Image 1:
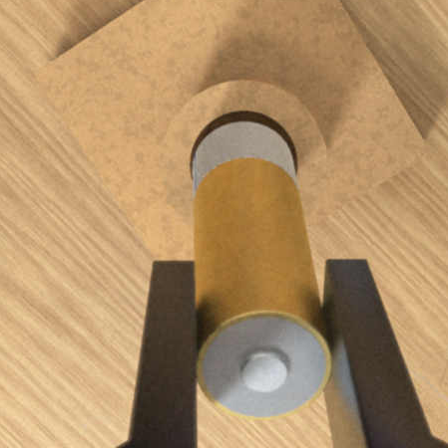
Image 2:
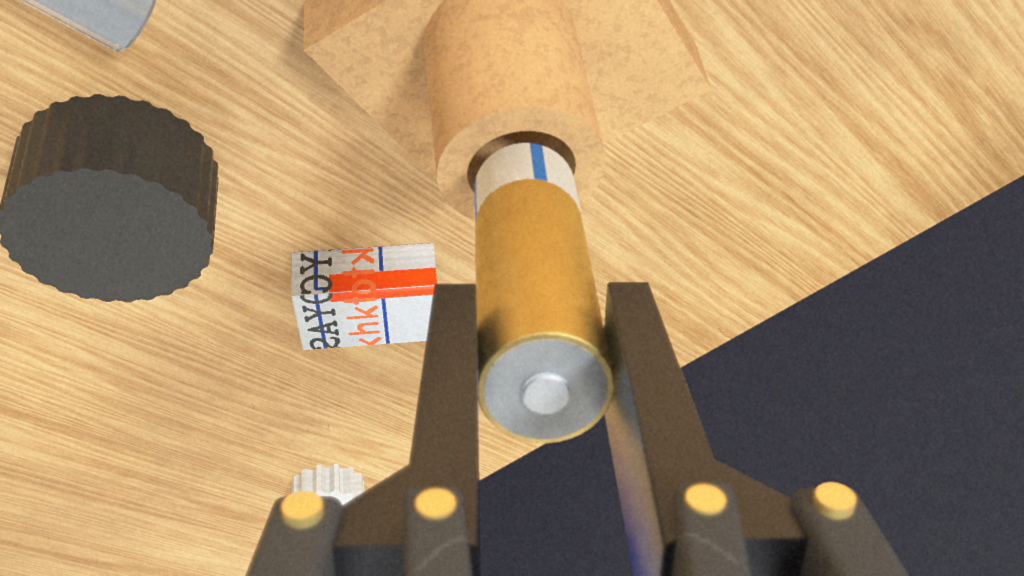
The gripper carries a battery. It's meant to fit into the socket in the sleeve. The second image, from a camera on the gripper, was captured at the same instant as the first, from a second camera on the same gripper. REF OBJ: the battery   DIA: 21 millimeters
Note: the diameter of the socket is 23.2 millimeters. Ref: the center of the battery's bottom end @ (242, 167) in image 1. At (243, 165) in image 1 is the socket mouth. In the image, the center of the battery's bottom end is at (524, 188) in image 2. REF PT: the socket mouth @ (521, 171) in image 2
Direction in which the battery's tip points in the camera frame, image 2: [-0.04, -0.52, 0.85]
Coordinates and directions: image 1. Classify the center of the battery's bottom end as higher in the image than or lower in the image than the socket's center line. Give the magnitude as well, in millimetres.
0.0 mm
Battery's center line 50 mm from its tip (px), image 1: (256, 297)
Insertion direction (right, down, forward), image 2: [-0.11, -0.78, 0.61]
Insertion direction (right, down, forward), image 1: [0.05, -0.18, 0.98]
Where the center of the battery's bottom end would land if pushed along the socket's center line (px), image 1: (243, 165)
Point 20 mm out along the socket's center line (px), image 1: (240, 174)
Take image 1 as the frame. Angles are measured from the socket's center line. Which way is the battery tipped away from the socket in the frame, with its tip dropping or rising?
rising
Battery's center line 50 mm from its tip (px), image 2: (538, 319)
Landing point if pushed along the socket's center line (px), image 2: (521, 171)
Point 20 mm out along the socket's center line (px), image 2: (533, 242)
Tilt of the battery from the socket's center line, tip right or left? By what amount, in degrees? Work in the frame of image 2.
Right, 1.5°
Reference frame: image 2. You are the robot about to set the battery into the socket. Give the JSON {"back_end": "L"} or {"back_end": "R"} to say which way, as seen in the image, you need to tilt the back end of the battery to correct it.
{"back_end": "R"}
